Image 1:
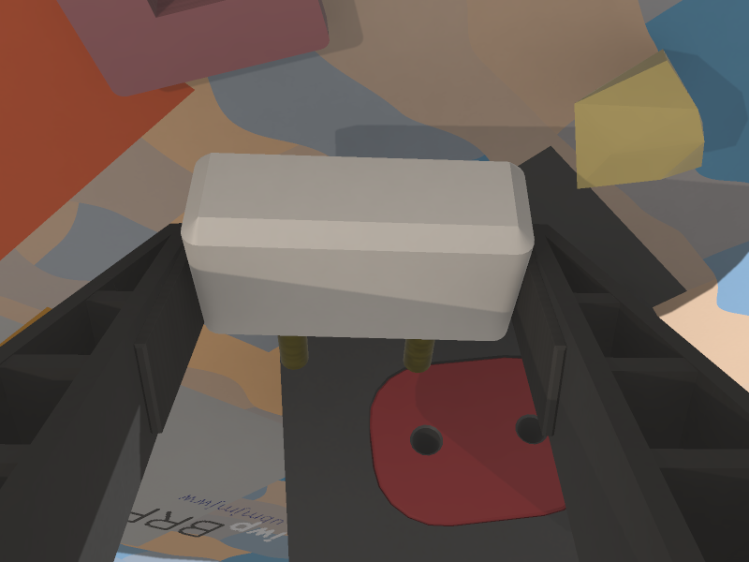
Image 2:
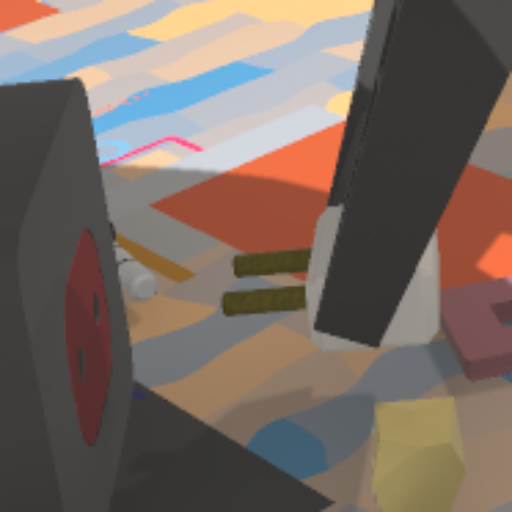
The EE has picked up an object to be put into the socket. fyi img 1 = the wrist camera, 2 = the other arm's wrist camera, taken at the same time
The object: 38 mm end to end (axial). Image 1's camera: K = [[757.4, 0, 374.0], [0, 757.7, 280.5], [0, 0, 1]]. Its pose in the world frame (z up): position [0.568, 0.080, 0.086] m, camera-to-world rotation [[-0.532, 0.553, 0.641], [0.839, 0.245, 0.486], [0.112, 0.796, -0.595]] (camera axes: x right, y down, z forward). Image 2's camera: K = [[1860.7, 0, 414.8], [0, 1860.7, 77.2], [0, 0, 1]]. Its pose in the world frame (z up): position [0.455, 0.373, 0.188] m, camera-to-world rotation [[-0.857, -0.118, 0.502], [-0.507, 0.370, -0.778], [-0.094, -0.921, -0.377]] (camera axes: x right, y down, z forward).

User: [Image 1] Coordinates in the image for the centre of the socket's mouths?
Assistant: [479, 434]
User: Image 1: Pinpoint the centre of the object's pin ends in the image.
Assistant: [355, 360]
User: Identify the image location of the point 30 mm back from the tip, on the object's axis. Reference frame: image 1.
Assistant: [358, 236]
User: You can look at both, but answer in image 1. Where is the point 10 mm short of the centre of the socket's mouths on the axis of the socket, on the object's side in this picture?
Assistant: [486, 408]
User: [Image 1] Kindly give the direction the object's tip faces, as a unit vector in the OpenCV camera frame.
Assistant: [-0.03, 0.60, 0.80]
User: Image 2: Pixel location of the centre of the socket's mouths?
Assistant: [89, 334]
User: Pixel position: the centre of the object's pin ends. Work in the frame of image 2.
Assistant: [229, 284]
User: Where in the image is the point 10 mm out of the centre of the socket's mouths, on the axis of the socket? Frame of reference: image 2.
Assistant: [146, 329]
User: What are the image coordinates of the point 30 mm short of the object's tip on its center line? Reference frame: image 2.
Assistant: [390, 270]
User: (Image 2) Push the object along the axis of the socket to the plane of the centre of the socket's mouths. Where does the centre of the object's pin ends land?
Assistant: [108, 296]
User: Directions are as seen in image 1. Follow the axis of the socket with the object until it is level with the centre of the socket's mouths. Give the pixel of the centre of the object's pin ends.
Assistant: [358, 425]
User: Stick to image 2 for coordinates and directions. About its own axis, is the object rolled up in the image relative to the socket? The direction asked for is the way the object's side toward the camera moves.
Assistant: Yes
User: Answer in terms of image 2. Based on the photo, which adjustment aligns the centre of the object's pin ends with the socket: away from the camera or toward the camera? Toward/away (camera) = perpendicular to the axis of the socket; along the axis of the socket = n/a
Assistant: Toward
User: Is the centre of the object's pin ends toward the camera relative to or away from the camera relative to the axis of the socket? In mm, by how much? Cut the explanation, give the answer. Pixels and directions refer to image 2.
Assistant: Away, 20.7 mm
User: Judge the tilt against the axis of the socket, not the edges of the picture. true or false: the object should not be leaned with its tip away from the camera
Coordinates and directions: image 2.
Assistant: true
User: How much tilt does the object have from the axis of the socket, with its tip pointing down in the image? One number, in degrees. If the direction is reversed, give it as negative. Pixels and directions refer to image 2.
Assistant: -0.6
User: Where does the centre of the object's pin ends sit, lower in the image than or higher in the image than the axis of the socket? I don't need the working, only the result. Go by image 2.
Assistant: Higher
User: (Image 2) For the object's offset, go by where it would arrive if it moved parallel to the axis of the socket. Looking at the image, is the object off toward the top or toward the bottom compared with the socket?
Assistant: It's off toward the top of the image.
